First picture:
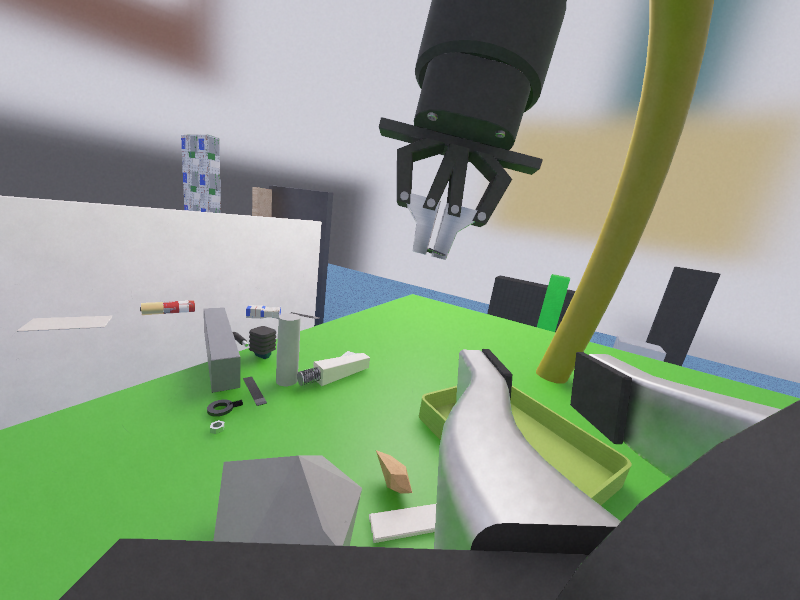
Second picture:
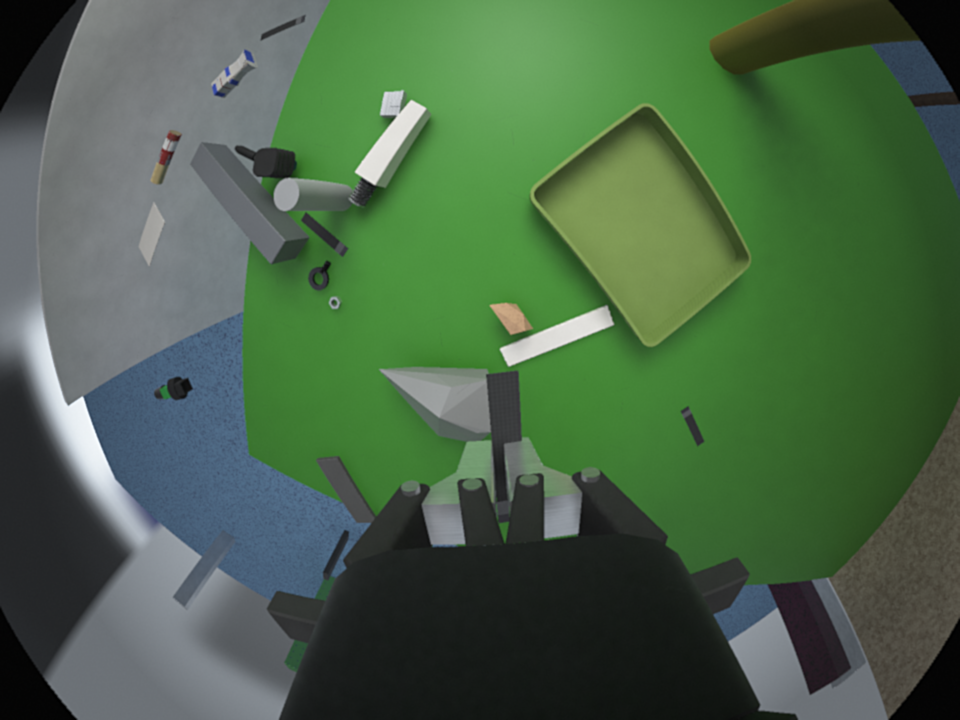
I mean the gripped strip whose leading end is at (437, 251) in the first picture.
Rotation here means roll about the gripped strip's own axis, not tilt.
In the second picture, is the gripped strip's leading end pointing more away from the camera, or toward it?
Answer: away

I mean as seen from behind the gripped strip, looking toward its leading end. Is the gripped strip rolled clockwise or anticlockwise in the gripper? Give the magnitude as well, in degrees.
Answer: anticlockwise, 8°

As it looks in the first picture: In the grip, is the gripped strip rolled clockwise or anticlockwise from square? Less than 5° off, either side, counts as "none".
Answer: clockwise
